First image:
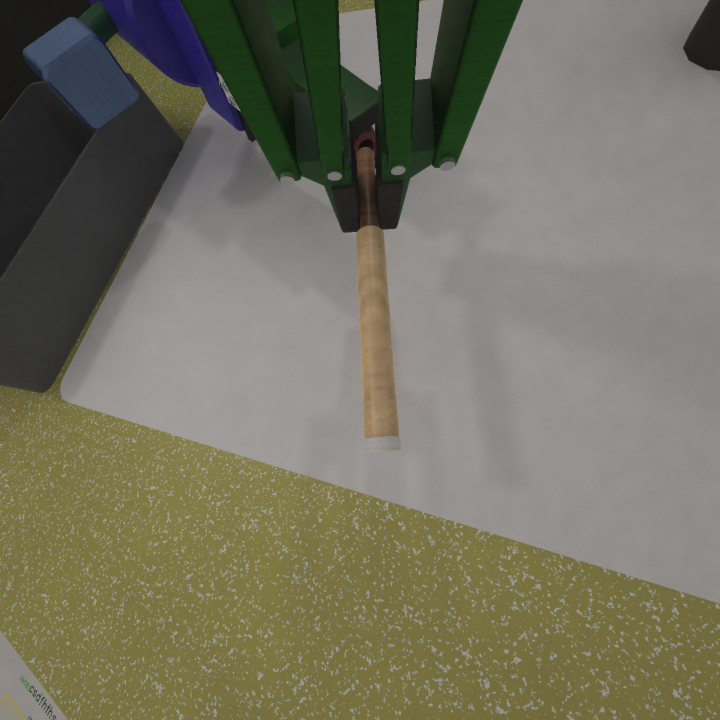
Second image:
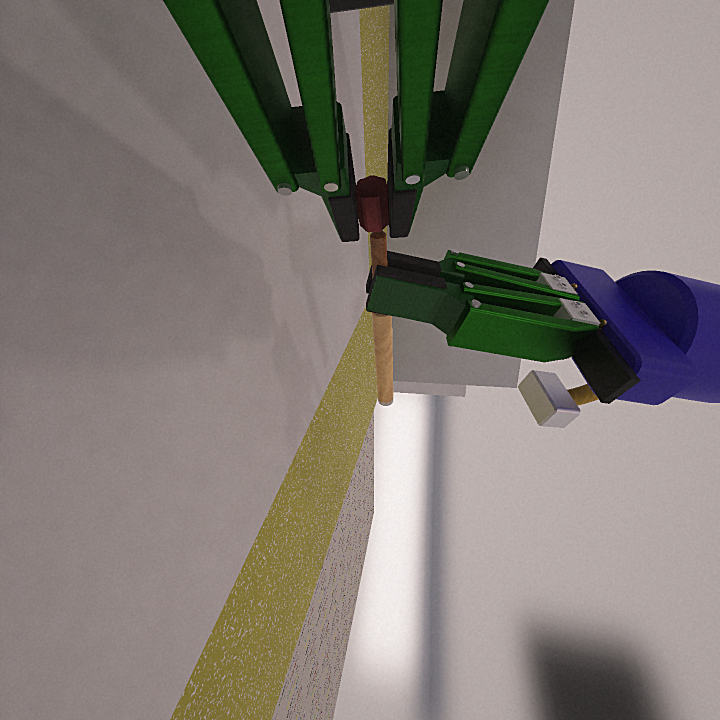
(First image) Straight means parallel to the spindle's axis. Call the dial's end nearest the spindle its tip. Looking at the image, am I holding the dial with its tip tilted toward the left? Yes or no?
No
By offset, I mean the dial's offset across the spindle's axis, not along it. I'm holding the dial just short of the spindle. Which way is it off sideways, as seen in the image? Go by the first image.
Right.
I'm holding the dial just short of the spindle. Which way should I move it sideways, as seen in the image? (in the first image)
Left.
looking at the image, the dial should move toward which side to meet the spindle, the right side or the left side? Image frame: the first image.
the left side
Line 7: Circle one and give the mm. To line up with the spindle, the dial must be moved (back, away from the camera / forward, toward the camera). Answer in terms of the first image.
Forward, toward the camera, 1.3 mm
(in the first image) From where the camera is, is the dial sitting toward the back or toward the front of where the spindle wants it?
back
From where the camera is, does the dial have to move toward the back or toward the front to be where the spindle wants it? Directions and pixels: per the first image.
front
